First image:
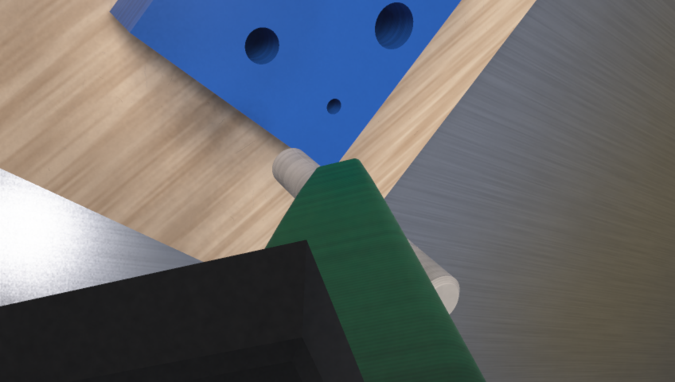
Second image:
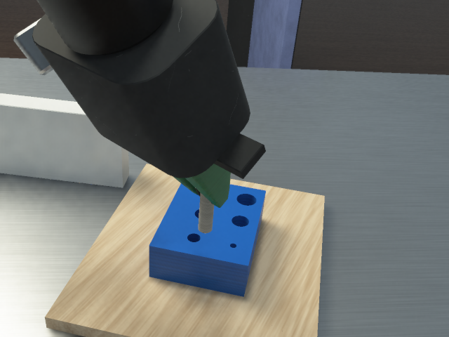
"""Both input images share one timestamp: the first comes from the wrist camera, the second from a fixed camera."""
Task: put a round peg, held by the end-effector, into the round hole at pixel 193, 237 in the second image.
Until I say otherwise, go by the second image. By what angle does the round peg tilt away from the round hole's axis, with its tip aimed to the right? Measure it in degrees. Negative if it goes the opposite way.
0
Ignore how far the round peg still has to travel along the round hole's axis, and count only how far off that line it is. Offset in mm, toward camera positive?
21.5 mm
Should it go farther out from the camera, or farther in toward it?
Farther out from the camera, 21.5 mm.
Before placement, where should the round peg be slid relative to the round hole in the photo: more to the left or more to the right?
It should be slid more to the left.
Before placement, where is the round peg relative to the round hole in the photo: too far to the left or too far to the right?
It's too far to the right.
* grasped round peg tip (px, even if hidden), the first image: (288, 164)
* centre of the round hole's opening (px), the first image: (262, 46)
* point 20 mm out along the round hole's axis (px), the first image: (294, 64)
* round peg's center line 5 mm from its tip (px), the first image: (297, 172)
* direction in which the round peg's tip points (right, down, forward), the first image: [-0.48, -0.41, 0.78]
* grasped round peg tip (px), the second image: (205, 229)
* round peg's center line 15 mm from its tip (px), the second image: (206, 211)
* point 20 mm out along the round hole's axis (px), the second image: (195, 215)
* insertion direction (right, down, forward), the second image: [-0.08, 0.84, 0.54]
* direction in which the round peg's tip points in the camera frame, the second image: [-0.08, 0.84, 0.54]
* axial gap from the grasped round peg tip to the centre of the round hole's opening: 26.1 mm
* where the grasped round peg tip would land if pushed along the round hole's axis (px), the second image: (202, 259)
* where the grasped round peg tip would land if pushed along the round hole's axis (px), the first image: (249, 129)
